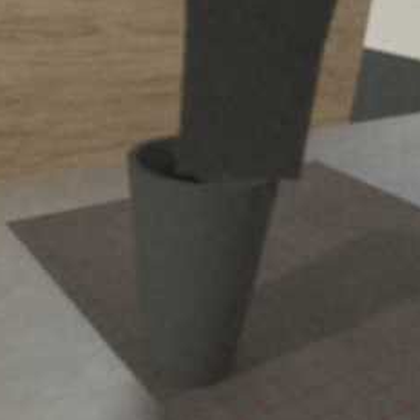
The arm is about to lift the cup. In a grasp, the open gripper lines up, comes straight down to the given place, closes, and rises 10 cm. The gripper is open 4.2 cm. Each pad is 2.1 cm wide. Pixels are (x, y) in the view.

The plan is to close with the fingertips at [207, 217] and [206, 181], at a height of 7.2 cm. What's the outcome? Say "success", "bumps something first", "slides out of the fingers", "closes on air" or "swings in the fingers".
success
